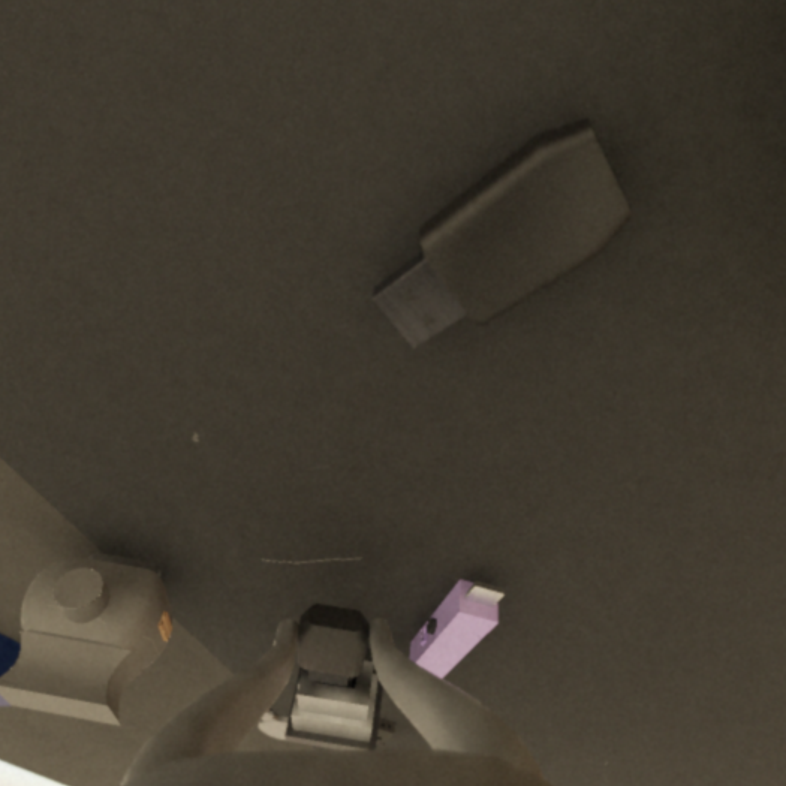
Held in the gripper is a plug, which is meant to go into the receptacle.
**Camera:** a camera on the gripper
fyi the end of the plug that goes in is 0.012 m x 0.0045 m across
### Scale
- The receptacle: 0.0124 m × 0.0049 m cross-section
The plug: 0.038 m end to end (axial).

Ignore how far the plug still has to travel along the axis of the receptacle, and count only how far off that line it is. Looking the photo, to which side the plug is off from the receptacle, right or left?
Left

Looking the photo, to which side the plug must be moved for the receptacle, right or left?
Right

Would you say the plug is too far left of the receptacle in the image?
Yes

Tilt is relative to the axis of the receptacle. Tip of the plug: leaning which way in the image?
Left

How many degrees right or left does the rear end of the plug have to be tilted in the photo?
3° left.

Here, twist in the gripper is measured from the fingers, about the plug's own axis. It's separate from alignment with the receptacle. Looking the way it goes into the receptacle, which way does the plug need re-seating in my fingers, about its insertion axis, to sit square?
Counterclockwise
